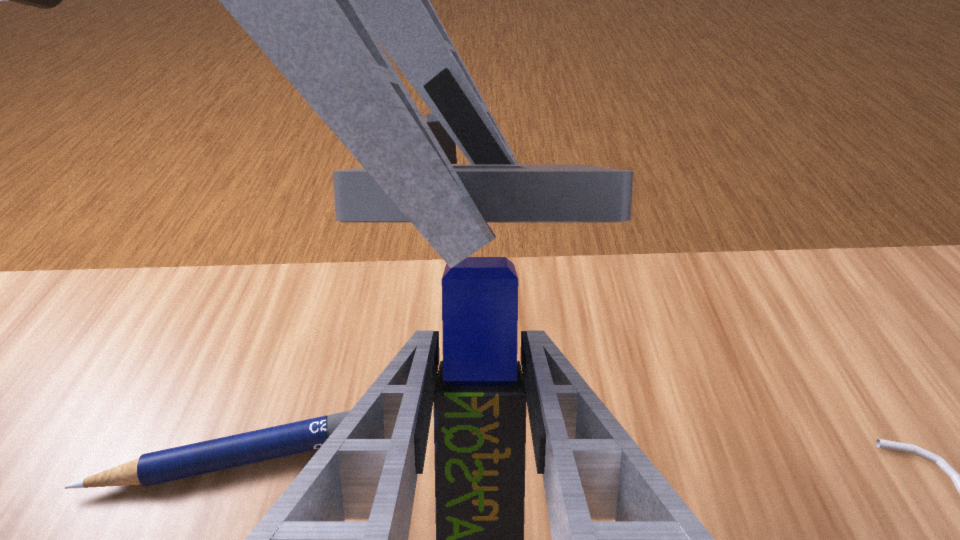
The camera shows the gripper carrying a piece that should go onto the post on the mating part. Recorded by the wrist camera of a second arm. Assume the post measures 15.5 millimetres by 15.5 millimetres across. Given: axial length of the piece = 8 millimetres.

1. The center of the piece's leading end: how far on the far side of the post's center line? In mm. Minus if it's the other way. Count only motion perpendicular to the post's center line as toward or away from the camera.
0.7

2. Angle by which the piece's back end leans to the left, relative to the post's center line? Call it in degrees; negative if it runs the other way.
0

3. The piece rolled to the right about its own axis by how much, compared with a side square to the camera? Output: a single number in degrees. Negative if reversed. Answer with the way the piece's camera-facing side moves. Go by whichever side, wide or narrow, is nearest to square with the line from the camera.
0

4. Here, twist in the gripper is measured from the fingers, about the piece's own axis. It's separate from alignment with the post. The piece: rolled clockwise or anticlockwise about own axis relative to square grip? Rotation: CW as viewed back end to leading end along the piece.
anticlockwise

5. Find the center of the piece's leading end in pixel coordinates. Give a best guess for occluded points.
(482, 207)

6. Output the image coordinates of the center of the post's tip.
(479, 261)

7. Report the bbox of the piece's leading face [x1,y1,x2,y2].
[331, 198, 634, 222]

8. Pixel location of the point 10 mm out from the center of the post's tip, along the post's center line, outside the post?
(479, 215)

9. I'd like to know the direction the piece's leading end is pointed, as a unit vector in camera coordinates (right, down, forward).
[0.00, 0.98, 0.21]

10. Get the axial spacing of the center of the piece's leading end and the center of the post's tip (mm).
11.6 mm

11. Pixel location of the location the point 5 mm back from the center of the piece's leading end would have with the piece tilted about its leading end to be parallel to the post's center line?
(482, 184)

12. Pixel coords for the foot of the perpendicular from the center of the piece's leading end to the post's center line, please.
(479, 208)

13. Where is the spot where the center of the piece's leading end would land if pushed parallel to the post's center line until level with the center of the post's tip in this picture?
(482, 261)
